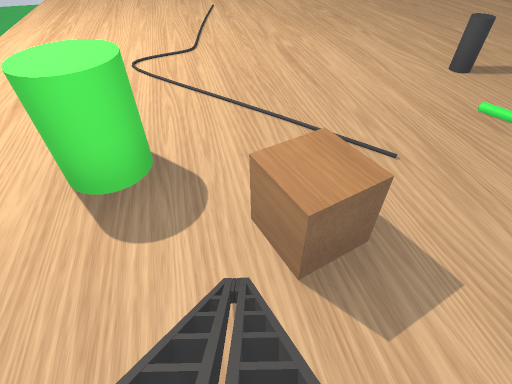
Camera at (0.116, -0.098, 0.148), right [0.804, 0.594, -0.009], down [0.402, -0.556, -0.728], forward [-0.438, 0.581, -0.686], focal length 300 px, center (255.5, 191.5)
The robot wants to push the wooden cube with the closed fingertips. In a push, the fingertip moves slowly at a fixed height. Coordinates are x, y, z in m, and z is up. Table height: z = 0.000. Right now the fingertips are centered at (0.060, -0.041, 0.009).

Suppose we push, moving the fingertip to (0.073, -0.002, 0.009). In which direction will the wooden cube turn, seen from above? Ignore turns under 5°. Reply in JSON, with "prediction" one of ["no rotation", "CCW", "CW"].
{"prediction": "CCW"}
